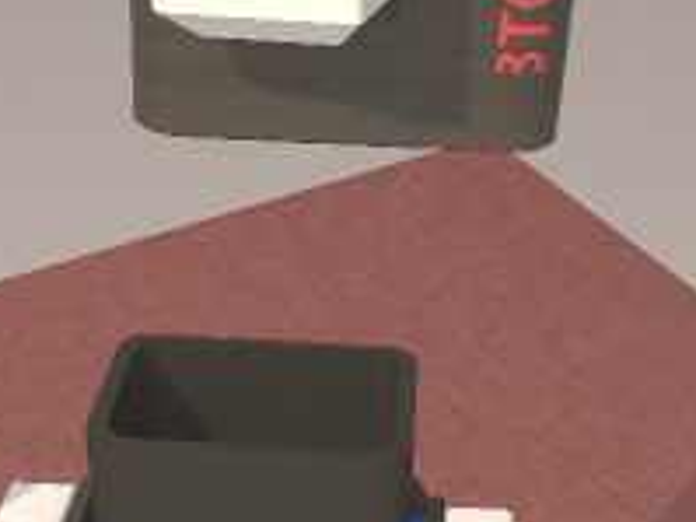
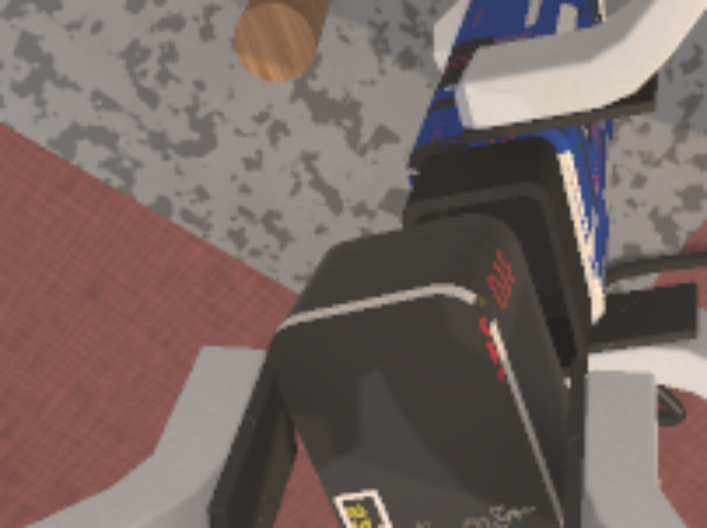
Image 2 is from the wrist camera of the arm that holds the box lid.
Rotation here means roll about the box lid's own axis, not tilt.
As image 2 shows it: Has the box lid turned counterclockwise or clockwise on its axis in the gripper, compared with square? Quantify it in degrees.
Counterclockwise, 19°
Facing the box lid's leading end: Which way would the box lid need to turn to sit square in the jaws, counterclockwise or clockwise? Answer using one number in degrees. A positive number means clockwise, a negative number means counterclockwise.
-19
